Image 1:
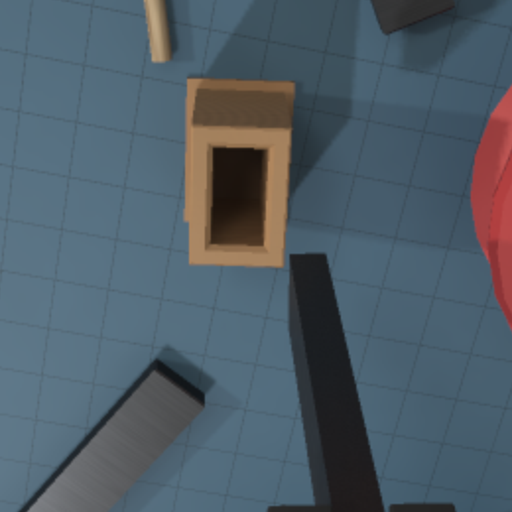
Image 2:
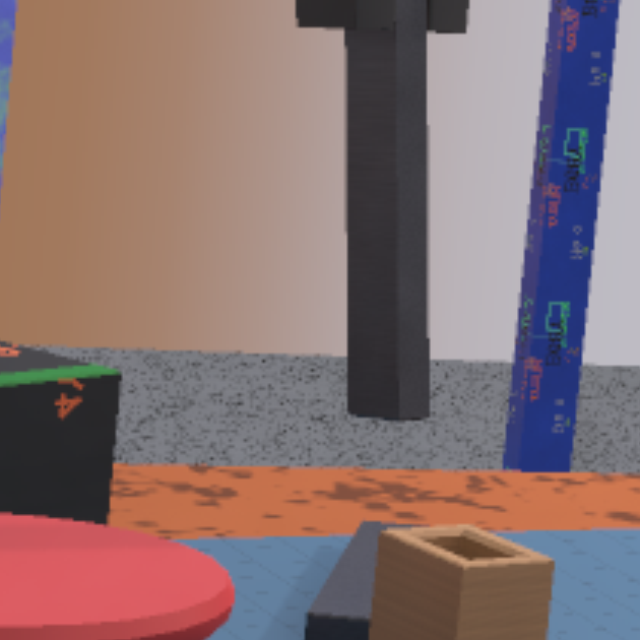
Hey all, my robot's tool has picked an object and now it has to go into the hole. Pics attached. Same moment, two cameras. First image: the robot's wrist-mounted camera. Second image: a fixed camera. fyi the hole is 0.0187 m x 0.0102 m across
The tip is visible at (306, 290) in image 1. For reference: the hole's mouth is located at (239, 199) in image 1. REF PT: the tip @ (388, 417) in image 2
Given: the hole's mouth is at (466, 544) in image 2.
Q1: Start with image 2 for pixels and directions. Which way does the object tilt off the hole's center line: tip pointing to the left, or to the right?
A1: right
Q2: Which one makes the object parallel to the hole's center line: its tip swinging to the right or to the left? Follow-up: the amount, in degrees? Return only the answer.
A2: left, 6.0 deg
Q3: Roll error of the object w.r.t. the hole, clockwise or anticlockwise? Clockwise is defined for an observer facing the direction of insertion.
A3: anticlockwise
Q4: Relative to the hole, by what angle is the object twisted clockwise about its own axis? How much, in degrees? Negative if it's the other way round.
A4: -3.3
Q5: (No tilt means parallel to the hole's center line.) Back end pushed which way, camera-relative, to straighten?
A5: Toward the camera.
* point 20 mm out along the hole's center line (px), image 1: (239, 234)
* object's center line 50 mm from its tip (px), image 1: (340, 474)
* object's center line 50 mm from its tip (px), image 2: (386, 124)
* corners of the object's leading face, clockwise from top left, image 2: (352, 415), (378, 413), (425, 419), (399, 421)
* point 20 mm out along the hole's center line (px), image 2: (478, 430)
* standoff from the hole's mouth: 20.6 mm
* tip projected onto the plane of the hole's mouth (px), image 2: (376, 535)
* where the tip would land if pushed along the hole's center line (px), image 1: (300, 249)
